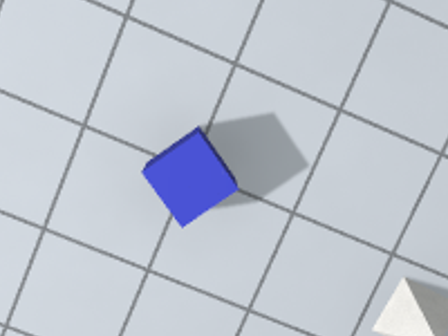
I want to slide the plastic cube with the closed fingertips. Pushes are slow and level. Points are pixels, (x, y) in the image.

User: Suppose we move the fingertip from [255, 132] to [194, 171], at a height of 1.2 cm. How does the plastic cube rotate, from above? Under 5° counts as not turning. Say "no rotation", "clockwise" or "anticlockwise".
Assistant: no rotation
